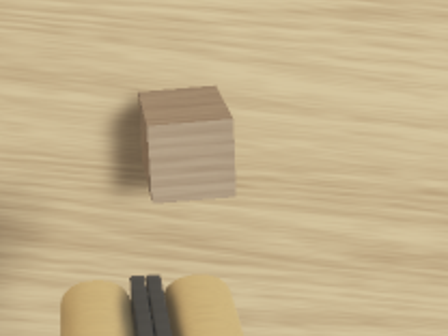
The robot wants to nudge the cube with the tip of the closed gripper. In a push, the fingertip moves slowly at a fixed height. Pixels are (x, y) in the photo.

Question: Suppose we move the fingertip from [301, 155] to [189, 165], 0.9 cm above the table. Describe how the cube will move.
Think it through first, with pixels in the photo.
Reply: In the photo, it goes mostly left.
The center of mass is at [185, 142].
The push's line passes below the center of mass.
Pushing left, below the center of mass, turns it clockwise.
Answer: It slides, and turns clockwise by about 65° (seen from above).
